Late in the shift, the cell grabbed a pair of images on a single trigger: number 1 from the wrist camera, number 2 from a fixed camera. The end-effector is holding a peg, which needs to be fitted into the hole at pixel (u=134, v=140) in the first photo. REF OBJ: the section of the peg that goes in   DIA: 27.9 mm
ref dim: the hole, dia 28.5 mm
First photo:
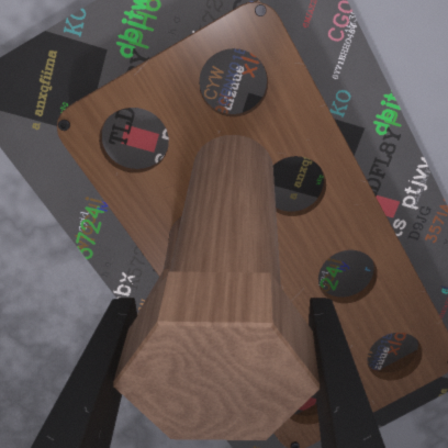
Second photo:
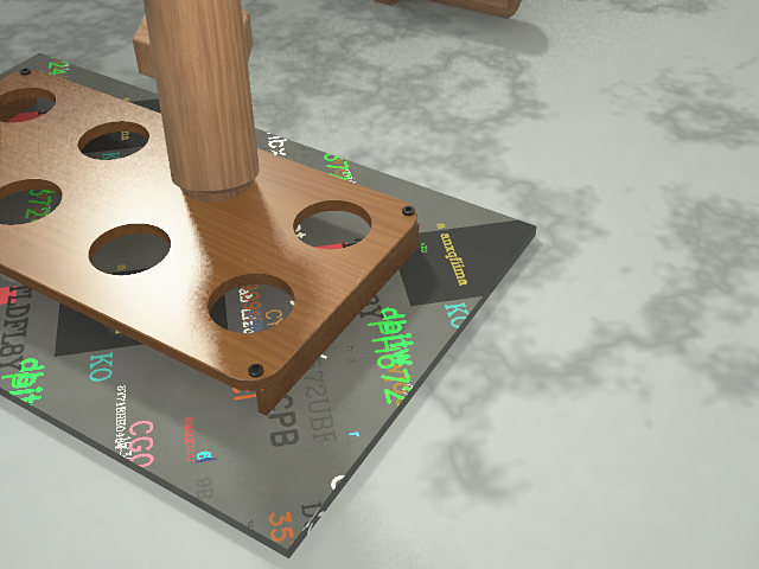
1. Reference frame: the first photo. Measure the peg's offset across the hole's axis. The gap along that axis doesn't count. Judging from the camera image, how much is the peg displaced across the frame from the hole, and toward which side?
38.8 mm toward the right
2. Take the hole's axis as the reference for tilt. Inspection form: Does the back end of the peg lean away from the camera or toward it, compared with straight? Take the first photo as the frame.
The back end leans 13° away from the camera.
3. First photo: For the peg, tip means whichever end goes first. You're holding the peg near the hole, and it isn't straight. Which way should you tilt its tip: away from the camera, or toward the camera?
away
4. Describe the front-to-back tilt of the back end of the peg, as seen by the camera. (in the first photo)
Leaning away from the camera
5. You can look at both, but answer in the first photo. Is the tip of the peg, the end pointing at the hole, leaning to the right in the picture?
Yes
